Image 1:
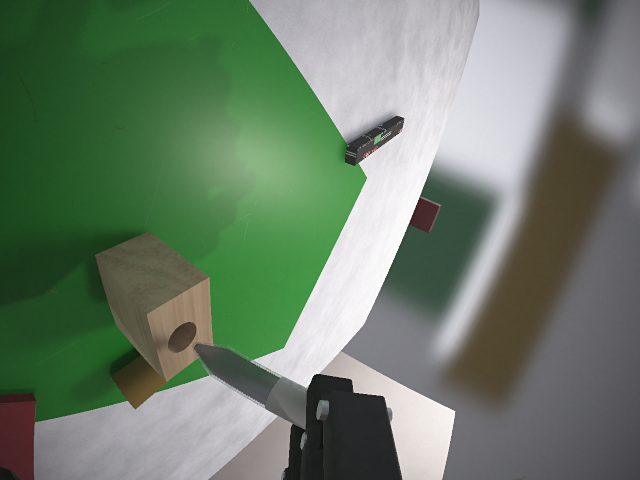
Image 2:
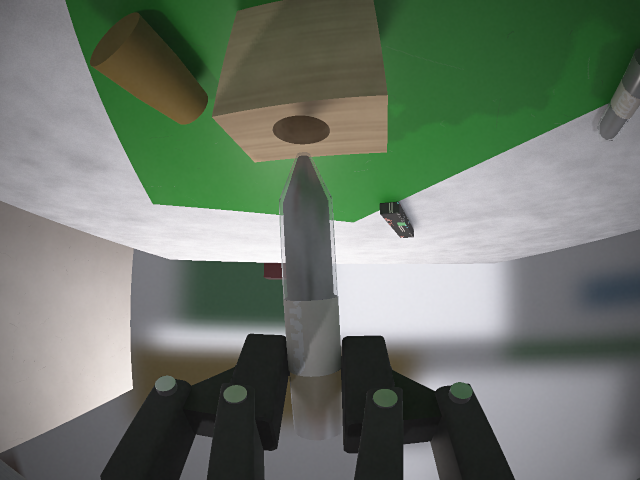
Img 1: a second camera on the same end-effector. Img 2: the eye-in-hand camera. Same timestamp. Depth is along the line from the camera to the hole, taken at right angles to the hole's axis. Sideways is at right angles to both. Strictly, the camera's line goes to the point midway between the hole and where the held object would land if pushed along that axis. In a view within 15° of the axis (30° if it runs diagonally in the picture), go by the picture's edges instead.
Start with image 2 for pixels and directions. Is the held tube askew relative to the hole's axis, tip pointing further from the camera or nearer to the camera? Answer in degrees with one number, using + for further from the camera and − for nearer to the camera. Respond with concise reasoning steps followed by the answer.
If it were straight, the held tube would be seen about 64° from end-on
It's seen about 70° from end-on
Its tail end leans 70 - 64 = 6° further from the camera, so its tip points nearer to the camera
Answer: -6
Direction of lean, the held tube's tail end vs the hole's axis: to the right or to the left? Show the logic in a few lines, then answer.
Tip at [303, 154]
50 mm back along its center line: [314, 358]
If it were straight, that would be at [299, 364]
The difference has a component of 15.3 px to the right
At about 4.29 px/mm, that's 15.3 / 4.29 = 3.6 mm
Its tail end leans asin(3.6 / 50) = 4° that way, so its tip points to the left
Answer: right
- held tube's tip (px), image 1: [194, 345]
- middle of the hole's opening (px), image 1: [182, 337]
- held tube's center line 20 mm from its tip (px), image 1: [238, 372]
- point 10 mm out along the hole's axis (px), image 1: [199, 353]
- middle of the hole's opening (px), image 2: [301, 131]
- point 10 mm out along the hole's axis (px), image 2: [300, 166]
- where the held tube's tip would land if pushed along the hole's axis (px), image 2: [304, 132]
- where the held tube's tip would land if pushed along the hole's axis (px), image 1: [184, 335]
